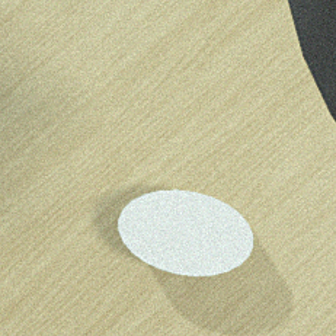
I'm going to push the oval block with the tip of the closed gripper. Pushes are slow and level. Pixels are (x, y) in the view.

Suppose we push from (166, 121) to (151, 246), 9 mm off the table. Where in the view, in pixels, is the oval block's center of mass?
(188, 232)

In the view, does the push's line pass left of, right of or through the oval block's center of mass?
Left of it

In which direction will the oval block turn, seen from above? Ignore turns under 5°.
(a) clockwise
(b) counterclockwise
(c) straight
b
